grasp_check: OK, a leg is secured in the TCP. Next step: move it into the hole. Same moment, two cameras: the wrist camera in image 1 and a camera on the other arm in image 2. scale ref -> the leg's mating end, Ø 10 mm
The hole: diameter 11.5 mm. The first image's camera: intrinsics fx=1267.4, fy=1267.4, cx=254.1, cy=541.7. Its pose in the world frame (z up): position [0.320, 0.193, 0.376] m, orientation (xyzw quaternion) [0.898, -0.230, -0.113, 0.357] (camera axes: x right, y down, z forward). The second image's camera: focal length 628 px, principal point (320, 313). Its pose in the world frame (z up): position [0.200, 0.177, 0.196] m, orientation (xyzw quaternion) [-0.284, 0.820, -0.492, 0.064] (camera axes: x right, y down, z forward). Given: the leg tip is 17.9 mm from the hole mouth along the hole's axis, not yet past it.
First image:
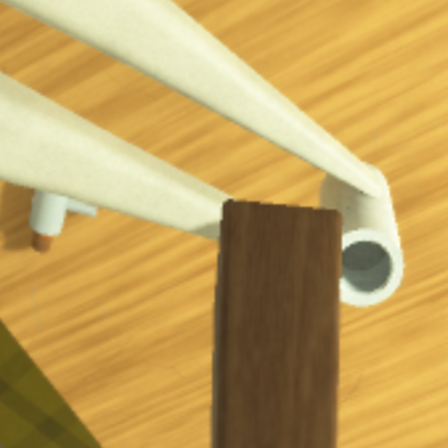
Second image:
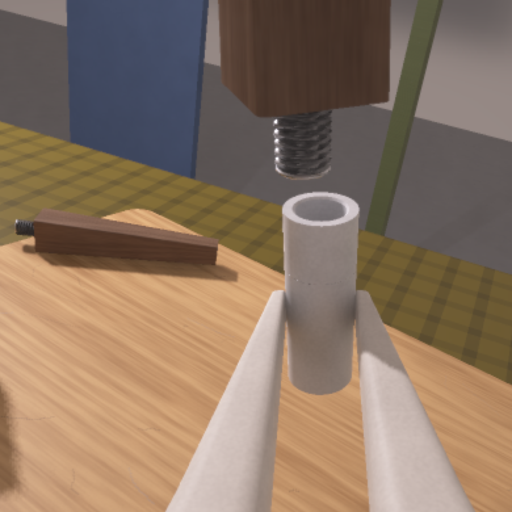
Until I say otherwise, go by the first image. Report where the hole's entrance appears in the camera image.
(363, 268)
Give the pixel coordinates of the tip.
(277, 237)
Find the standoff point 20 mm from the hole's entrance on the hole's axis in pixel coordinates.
(368, 305)
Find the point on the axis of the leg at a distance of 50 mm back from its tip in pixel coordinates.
(274, 346)
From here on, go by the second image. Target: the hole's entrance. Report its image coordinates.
(320, 208)
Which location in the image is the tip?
(303, 169)
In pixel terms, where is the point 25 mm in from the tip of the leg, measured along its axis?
(301, 11)
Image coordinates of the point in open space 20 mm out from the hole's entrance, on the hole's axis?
(321, 117)
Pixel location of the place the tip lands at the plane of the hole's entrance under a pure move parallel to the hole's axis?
(304, 258)
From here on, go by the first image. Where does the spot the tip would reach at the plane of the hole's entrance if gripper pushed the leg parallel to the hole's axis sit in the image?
(278, 206)
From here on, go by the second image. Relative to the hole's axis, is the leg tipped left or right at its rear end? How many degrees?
0 deg
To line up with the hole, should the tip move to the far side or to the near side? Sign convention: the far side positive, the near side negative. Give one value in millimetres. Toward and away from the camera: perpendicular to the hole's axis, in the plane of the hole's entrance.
21.8
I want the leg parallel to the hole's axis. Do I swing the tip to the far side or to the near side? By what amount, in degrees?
0 deg
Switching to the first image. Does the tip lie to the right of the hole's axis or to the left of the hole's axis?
Left
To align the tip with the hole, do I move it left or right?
Right
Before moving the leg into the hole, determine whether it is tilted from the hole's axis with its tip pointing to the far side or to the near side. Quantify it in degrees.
0 deg
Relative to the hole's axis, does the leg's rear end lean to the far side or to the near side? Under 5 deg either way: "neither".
neither
